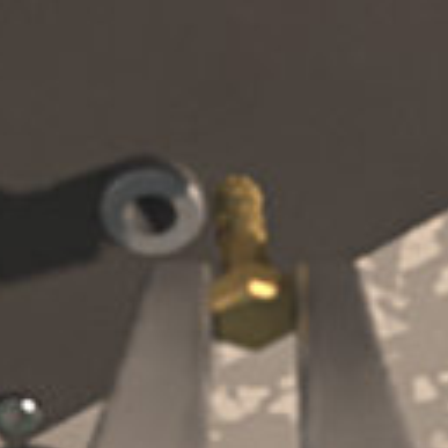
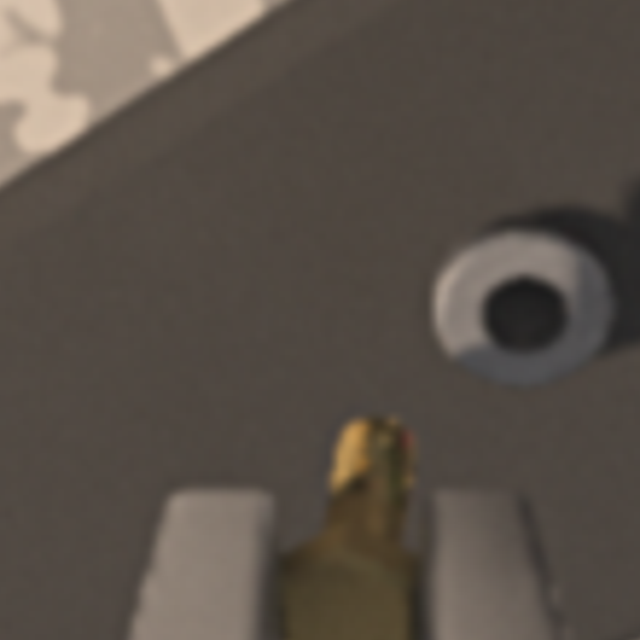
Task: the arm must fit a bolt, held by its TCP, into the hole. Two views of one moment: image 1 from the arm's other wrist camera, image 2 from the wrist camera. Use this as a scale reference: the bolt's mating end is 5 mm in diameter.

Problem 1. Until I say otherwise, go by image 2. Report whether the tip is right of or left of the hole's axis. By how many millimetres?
9.3 mm left
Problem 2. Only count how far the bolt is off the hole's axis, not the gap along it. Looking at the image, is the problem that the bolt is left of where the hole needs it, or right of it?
It's left of it.
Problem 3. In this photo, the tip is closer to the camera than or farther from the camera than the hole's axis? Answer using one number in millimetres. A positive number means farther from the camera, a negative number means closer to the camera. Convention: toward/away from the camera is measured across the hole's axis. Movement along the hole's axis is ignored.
+6.2
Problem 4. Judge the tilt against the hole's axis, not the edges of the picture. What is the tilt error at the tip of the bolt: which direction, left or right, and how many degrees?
Right, 4°
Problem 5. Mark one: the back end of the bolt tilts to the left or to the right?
left
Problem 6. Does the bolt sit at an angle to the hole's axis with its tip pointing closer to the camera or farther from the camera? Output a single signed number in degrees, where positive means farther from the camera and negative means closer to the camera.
+3
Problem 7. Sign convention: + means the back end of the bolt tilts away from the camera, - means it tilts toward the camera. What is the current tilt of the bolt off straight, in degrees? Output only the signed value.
-3
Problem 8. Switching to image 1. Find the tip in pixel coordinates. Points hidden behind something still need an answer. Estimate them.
[234, 195]
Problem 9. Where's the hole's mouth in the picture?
[152, 215]
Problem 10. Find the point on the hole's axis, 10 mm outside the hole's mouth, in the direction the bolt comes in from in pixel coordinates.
[149, 270]
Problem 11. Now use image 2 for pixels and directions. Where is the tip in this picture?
[379, 448]
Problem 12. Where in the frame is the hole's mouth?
[524, 314]
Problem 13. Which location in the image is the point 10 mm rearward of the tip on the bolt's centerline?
[363, 531]
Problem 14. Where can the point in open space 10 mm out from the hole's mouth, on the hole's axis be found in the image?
[530, 395]
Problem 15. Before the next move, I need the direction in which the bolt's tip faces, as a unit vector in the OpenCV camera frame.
[0.11, -0.50, 0.86]
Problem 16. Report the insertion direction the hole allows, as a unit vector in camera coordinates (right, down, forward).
[0.04, -0.55, 0.84]
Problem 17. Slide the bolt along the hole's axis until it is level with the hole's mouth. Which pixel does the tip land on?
[382, 399]
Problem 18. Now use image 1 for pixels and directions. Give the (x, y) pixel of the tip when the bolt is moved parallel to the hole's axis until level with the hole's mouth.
[233, 163]
